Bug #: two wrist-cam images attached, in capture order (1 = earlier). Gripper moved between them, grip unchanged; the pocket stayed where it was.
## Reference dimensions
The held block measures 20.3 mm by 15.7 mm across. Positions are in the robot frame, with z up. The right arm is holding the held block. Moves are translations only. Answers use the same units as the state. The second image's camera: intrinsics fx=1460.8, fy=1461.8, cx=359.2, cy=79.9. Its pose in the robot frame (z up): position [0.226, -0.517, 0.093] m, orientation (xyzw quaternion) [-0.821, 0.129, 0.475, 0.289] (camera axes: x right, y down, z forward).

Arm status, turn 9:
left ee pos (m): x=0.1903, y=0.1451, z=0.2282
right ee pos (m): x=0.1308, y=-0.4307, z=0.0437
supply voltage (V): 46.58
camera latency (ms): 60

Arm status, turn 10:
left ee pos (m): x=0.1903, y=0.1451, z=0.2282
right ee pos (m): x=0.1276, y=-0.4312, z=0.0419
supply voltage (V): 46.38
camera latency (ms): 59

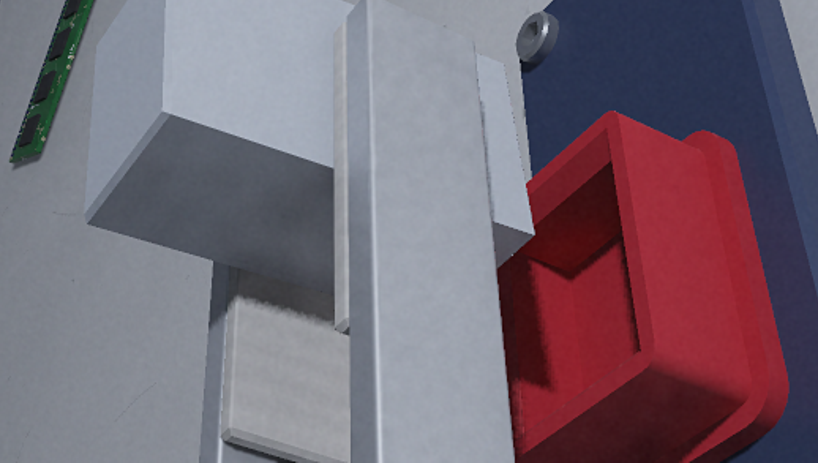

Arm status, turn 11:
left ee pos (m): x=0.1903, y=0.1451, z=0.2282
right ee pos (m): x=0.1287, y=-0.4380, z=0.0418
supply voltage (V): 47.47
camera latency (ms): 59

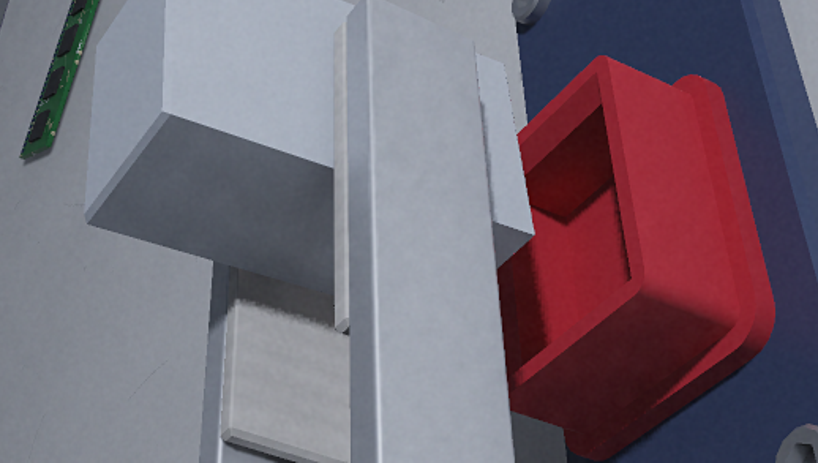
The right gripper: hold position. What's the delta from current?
x=0.0000, y=0.0000, z=0.0000
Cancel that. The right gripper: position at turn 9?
x=0.1308, y=-0.4307, z=0.0437
